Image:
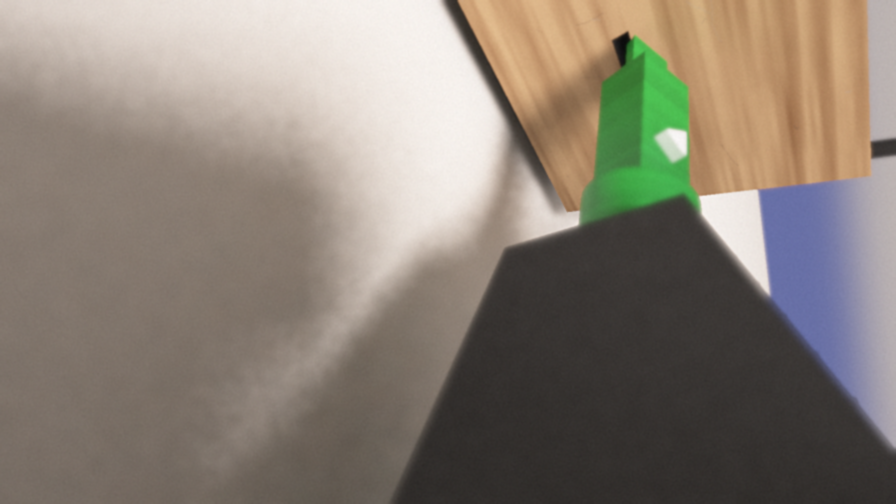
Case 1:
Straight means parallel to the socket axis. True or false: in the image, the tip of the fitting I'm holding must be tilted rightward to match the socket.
True
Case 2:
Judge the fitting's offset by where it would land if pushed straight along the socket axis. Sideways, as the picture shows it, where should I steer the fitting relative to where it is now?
Further left
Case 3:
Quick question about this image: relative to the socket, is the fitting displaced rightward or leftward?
It's displaced rightward.
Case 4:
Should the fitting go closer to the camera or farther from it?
Farther
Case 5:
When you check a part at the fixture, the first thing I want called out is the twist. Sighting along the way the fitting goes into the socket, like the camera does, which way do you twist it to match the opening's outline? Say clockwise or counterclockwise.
clockwise
